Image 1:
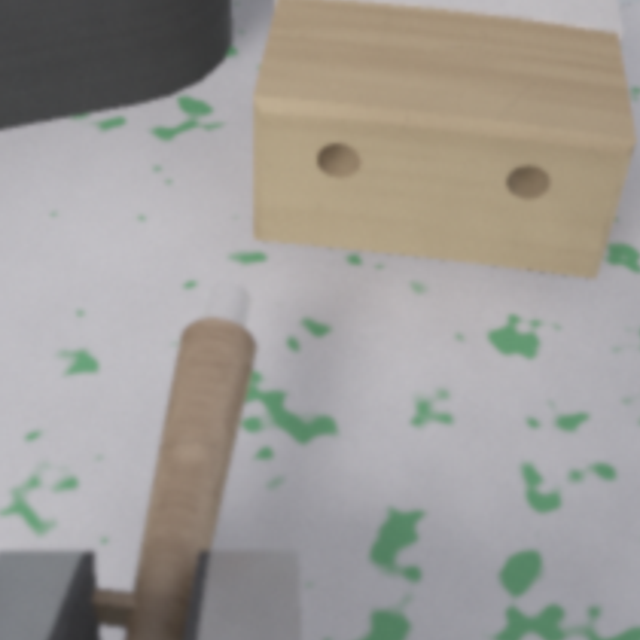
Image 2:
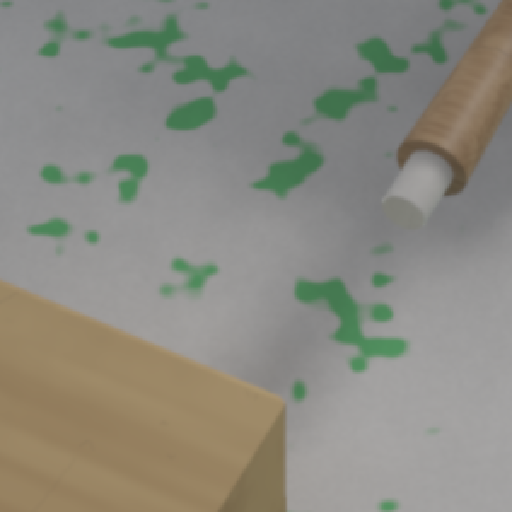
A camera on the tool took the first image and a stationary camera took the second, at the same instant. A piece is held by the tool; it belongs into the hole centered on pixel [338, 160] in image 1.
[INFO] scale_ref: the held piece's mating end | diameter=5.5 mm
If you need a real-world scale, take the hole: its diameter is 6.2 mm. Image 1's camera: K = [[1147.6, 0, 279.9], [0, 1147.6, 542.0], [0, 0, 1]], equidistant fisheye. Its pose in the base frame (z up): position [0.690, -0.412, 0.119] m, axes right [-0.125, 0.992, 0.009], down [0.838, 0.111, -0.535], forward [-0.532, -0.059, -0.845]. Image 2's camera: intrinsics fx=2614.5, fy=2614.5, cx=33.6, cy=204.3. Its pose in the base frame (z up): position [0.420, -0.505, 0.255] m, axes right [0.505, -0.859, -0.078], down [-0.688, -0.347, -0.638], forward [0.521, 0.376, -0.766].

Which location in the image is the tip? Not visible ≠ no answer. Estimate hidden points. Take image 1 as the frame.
[228, 297]
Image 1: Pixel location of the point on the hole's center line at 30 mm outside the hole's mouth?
[315, 314]
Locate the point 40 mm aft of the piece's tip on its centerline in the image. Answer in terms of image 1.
[167, 590]
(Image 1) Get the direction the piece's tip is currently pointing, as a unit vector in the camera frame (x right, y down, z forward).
[0.13, -0.84, 0.53]
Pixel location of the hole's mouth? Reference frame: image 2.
[193, 398]
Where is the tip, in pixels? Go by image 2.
[403, 213]
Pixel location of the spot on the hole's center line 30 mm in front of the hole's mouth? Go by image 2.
[315, 211]
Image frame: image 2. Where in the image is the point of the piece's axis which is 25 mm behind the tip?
[493, 68]
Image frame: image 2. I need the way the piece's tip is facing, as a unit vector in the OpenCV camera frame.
[-0.51, 0.69, -0.52]
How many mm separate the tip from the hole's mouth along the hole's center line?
32 mm
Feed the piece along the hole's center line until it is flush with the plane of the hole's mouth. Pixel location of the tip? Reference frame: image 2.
[276, 416]
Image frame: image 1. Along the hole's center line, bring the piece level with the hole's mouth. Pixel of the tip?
[265, 135]
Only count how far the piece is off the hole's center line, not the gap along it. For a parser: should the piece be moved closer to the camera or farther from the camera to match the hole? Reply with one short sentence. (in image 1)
It should be moved farther from the camera.
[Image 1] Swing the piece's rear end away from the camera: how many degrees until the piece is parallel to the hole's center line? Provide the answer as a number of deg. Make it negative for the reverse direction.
0.0
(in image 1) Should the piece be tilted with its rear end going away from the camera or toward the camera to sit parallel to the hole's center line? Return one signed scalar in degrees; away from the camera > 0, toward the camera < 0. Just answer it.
0.0
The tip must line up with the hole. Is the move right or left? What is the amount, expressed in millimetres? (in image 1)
right, 11 mm
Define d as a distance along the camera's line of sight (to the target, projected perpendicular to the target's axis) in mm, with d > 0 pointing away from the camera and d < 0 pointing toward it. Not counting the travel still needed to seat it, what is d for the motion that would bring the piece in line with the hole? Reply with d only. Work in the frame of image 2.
6
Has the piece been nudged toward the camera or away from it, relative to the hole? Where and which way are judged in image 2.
Toward it
